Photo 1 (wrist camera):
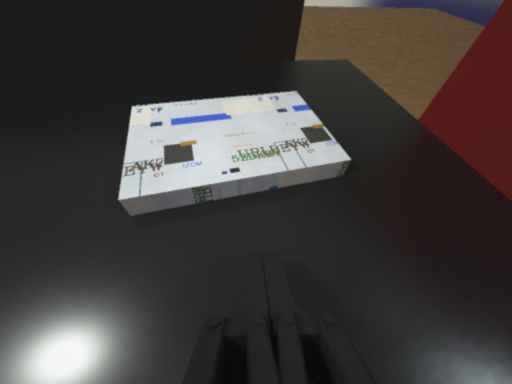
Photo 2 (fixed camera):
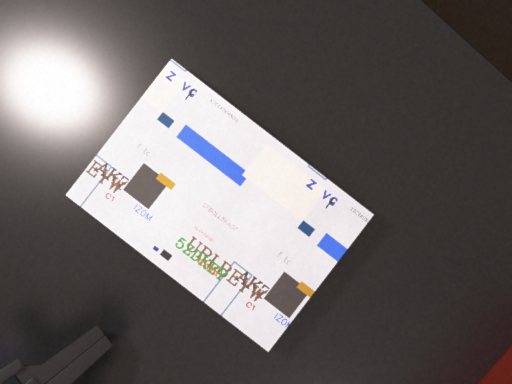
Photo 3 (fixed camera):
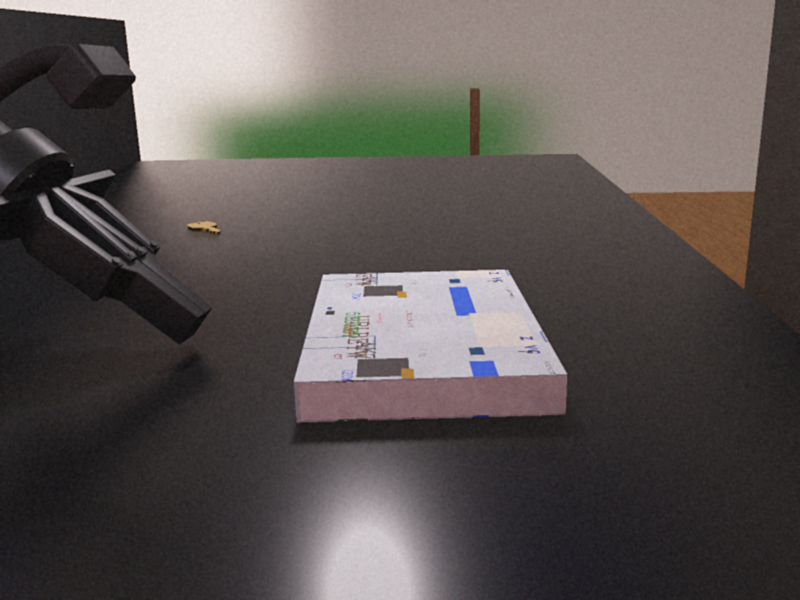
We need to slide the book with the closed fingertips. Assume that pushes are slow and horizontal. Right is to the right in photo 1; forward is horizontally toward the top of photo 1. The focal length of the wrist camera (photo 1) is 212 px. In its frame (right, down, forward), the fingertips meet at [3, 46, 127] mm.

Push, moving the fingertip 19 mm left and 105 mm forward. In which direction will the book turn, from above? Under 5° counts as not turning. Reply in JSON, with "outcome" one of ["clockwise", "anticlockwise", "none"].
{"outcome": "none"}
